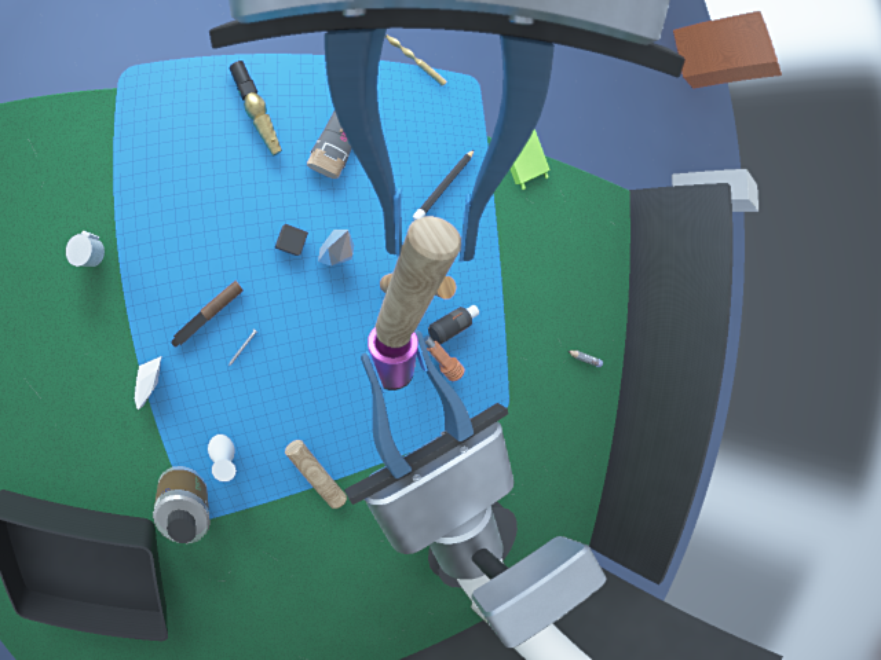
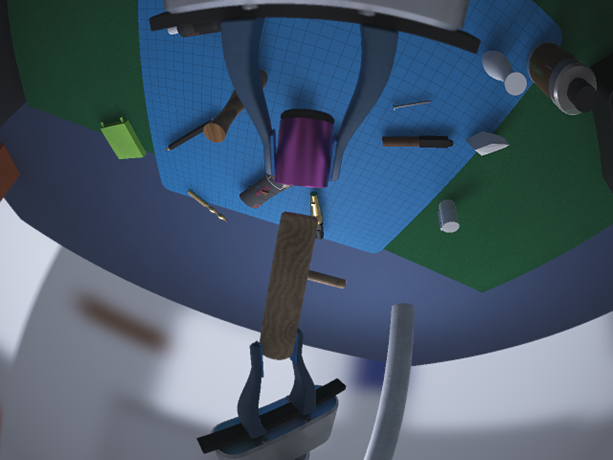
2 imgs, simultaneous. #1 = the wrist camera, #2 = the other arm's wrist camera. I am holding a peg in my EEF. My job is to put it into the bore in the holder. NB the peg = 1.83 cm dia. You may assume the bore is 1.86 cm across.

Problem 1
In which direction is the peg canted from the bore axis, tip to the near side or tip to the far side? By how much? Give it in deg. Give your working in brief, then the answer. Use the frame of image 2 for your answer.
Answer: Tip at [300, 214]
50 mm back along its center line: [282, 312]
If it were straight, that would be at [291, 306]
The difference has a component of 9.2 px to the near side
At about 0.95 px/mm, that's 9.2 / 0.95 = 9.7 mm
Its back end leans asin(9.7 / 50) = 11° that way, so its tip points to the far side
=> 11° to the far side
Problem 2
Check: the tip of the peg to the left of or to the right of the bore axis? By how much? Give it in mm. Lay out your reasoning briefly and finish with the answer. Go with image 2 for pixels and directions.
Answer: Tip at [300, 214], bore at [300, 184]
Gap along the axis ≈ 14.1 mm
Pushed straight in, it lands at [303, 185]
Its miss has a component of 2.5 px right
Scale that way ≈ 2.09 px/mm
Offset = 2.5 / 2.09 = 1.2 mm
=> 1.2 mm right
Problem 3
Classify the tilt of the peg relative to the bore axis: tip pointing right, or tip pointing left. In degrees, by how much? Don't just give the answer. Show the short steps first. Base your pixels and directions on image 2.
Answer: Tip at [300, 214]
50 mm back along its center line: [282, 312]
If it were straight, that would be at [291, 306]
The difference has a component of 8.7 px left
At about 1.92 px/mm, that's 8.7 / 1.92 = 4.5 mm
Its back end leans asin(4.5 / 50) = 5° that way, so its tip points right
=> 5° right
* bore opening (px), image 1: [392, 341]
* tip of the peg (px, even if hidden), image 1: [393, 330]
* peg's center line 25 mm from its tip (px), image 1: [404, 306]
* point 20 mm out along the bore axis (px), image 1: [393, 319]
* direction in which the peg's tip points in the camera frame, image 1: [-0.29, 0.42, 0.86]
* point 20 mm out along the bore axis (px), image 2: [296, 225]
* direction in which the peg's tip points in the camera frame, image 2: [0.18, -0.98, -0.02]
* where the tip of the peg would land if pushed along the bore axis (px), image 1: [392, 345]
